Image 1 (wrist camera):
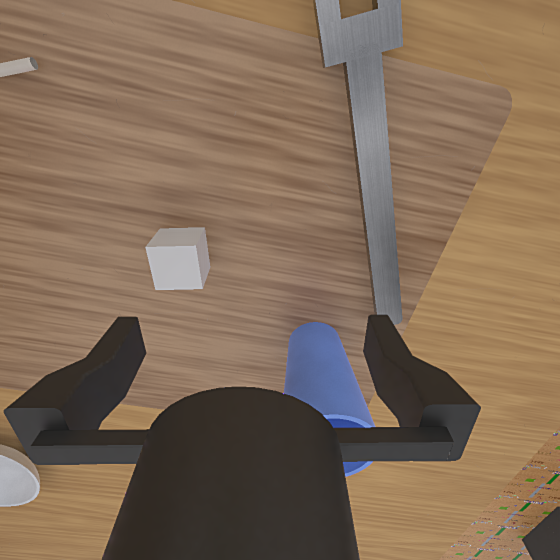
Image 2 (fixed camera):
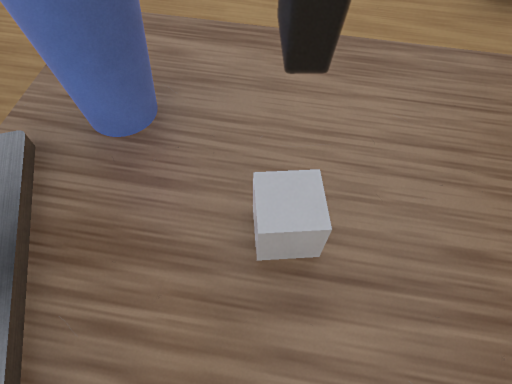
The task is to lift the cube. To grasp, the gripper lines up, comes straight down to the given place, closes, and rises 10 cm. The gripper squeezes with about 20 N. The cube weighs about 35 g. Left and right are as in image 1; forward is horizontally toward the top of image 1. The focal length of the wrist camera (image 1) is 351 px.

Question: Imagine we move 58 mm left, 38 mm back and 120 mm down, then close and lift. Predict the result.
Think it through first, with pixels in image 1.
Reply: Open fingertips: [128, 277] and [250, 276]
Their height above the table: 14 mm
Way in: clear.
The fingers overlap it by 20 mm from their tips.
Width at the pads: 33 mm
Once gripped, the pads press on it head-on.
Weight: about 35 g
Center of mass: [180, 258], 15 mm horizontally from the middle of where it's gripped
The pads can hold that.
Answer: It's held firmly, and lifts cleanly.

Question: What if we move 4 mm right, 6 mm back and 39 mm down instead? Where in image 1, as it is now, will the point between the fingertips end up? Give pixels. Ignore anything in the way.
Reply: [266, 297]

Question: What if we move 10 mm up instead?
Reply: [252, 351]

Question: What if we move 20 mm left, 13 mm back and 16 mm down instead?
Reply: [214, 336]

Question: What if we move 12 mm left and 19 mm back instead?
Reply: [229, 368]
